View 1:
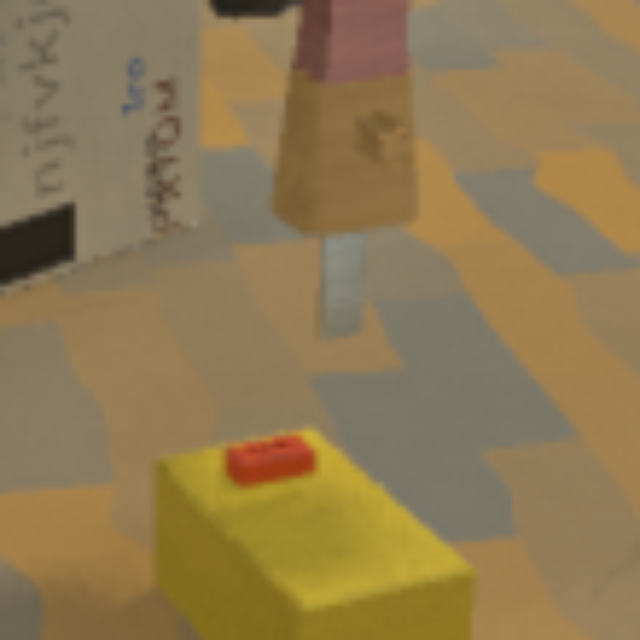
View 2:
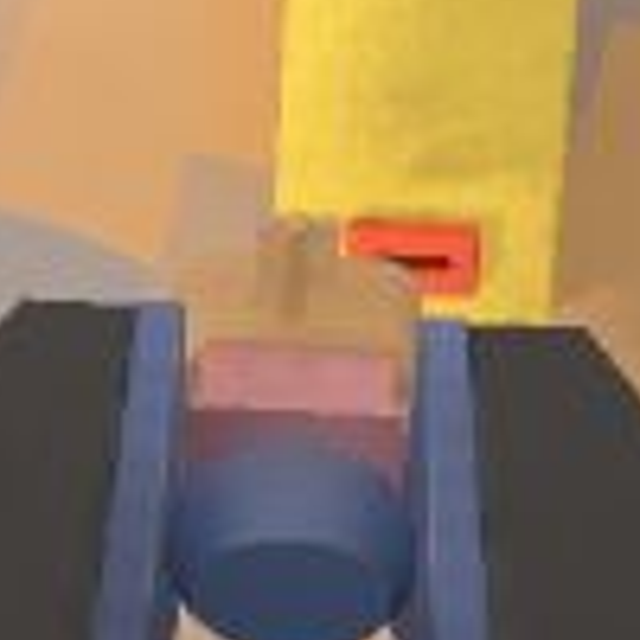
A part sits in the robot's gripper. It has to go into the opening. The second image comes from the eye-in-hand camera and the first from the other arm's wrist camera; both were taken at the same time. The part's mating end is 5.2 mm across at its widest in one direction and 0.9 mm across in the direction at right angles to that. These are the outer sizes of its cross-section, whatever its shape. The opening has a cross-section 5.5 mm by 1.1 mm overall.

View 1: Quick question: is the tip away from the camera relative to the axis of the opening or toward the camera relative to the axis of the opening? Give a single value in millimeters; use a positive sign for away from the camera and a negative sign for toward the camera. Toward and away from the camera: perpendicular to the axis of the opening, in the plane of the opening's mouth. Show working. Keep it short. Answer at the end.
View 1: tip at (339, 336), opening at (270, 447)
View 2: tip at (297, 293), opening at (413, 263)
Let g be the gap along the axis, d the offset away from view 1's camera, and s the offset to the right in view 1
s ≈ 7.0 mm
In view 1 it looks 11.8 mm out along the axis: 0.9 g + 0.43 d - 0.01 s = 11.8
In view 2 it looks -7.5 mm across the axis (right is positive): -0.72 d - 0.7 s = -7.5
Solving: g = 11.5 mm, d = 3.6 mm
Final answer: 3.6
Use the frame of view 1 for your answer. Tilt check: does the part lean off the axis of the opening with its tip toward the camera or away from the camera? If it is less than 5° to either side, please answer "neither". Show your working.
Tip at (339, 336)
30 mm back along its center line: (351, 46)
If it were straight, that would be at (351, 46)
The difference has a component of 0.0 px away from the camera
At about 2.79 px/mm, that's 0.0 / 2.79 = 0.0 mm
Its tail end leans asin(0.0 / 30) = 0° that way
Final answer: neither
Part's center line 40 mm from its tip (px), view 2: (292, 512)
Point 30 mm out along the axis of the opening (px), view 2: (444, 384)
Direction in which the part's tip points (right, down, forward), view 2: [0.03, -0.21, 0.98]
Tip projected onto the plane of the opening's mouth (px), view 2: (297, 255)
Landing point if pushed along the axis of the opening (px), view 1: (335, 434)
